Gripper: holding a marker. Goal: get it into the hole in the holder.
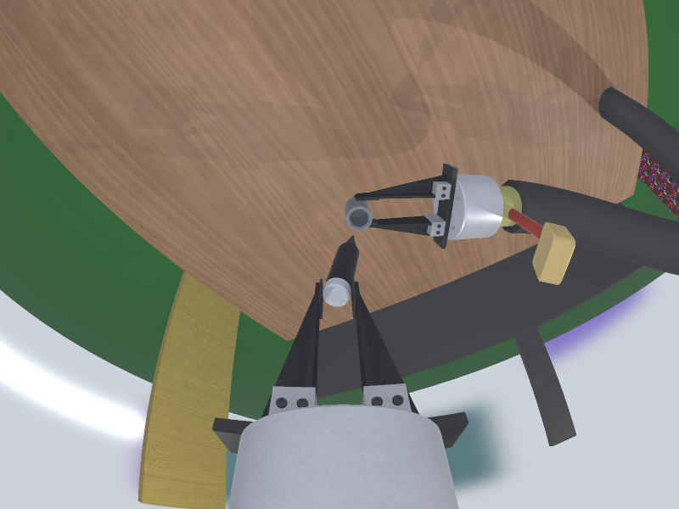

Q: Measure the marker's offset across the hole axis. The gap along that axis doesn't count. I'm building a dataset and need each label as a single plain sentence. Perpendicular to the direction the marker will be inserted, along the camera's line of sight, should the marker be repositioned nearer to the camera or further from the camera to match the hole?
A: It should be repositioned nearer to the camera.

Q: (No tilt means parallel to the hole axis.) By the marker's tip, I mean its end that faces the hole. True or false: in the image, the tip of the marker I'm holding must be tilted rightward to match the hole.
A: False

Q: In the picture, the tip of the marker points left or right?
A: right

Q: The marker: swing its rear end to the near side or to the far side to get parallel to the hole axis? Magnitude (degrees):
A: Far side, 3°

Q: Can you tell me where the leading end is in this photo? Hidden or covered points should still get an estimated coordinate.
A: (352, 236)

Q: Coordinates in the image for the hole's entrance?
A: (359, 219)

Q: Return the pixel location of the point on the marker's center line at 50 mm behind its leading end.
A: (344, 264)

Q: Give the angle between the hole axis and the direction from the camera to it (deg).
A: 23°

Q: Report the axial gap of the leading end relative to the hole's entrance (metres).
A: 0.0248 m

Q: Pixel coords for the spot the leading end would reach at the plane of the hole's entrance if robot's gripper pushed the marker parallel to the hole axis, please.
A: (351, 225)
